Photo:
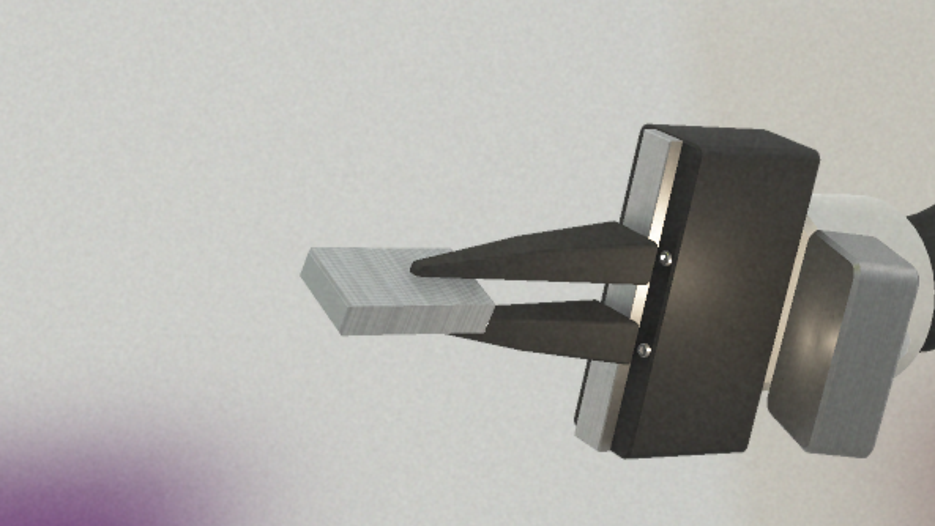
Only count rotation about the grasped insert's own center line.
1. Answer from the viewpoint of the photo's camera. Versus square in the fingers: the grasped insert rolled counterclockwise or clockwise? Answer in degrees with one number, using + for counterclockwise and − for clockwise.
-16

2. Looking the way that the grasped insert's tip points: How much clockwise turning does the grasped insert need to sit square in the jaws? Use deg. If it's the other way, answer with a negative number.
16
